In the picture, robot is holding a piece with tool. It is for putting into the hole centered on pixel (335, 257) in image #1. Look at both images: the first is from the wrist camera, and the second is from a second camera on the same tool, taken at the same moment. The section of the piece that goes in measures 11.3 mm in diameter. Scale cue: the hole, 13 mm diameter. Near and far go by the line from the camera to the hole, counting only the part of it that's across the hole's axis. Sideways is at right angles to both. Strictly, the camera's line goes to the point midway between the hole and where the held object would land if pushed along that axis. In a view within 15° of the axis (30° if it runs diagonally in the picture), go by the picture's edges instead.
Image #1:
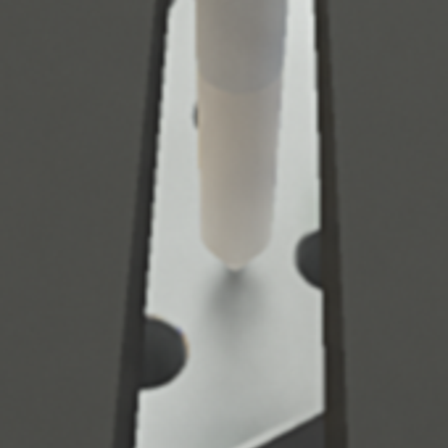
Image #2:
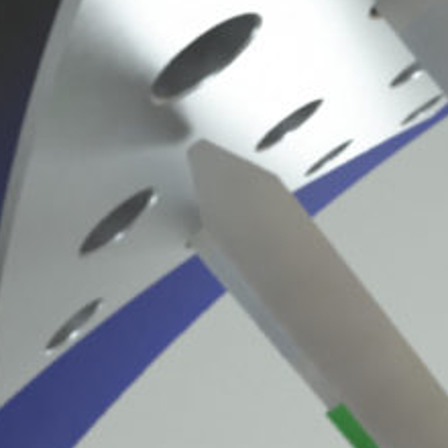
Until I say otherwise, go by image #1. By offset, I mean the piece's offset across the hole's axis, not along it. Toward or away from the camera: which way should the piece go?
Away from the camera
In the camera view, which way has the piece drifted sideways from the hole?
To the left
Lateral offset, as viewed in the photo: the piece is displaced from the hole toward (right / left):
Left
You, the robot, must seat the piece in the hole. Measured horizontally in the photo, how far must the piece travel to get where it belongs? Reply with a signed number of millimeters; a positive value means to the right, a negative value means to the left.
+16.2 mm
